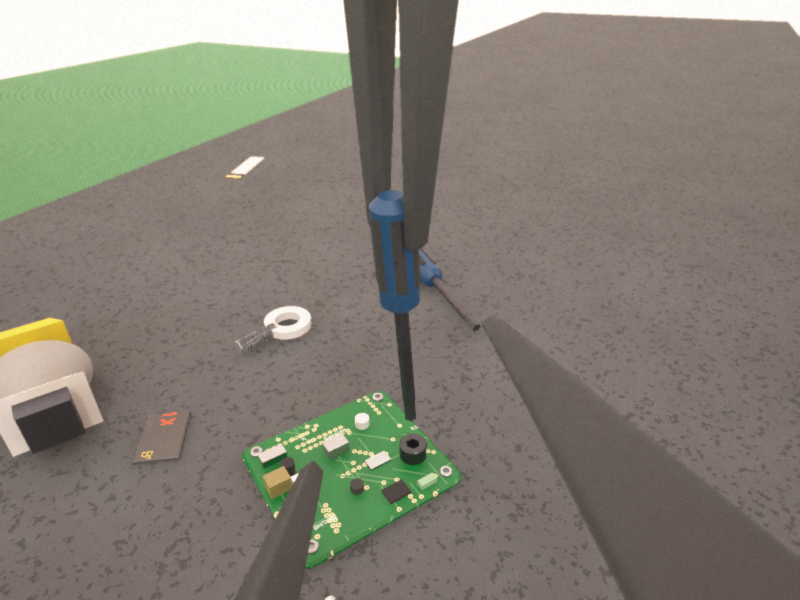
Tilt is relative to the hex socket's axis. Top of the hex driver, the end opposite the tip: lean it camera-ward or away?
Away

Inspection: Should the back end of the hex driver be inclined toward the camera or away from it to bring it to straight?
The back end should be inclined 4° away from the camera.

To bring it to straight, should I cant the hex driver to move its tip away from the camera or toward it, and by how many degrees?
Tip toward the camera, 4°

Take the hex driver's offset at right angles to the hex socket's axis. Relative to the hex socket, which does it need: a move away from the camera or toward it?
toward

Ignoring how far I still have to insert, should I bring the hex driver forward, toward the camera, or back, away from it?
I should bring it forward.

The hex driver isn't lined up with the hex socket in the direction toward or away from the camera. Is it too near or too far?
Too far

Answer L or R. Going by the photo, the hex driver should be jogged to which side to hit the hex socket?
R

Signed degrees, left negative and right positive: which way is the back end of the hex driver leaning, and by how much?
-4°
